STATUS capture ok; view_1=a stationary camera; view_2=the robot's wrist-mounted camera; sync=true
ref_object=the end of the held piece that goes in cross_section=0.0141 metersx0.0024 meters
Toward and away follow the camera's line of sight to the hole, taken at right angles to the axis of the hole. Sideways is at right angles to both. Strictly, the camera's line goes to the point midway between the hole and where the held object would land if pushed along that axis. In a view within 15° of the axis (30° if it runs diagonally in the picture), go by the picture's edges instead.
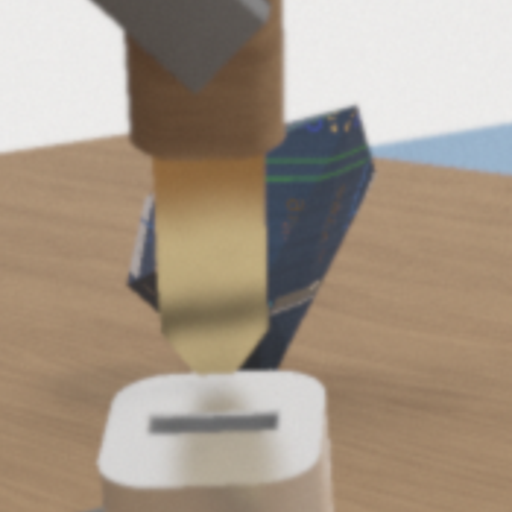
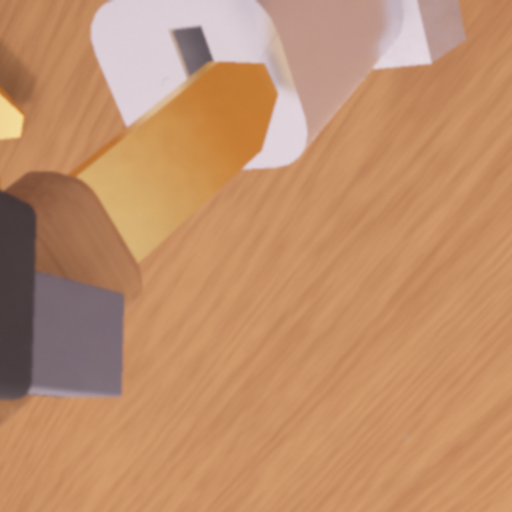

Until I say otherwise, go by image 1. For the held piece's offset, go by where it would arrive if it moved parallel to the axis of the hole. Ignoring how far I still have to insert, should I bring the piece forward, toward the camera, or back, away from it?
I should bring it forward.
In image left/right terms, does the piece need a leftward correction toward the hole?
Yes
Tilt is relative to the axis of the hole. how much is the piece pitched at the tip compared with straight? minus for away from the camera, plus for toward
-13.8°
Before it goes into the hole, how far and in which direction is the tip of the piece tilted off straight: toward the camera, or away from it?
13.8° away from the camera
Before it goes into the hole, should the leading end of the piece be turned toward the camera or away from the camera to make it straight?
toward
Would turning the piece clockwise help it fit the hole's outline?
Yes.
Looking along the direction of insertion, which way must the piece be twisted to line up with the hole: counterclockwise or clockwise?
clockwise
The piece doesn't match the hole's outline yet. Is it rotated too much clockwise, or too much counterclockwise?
It's rotated too much counterclockwise.
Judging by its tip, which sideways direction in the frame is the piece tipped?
Left
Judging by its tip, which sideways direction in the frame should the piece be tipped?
Right
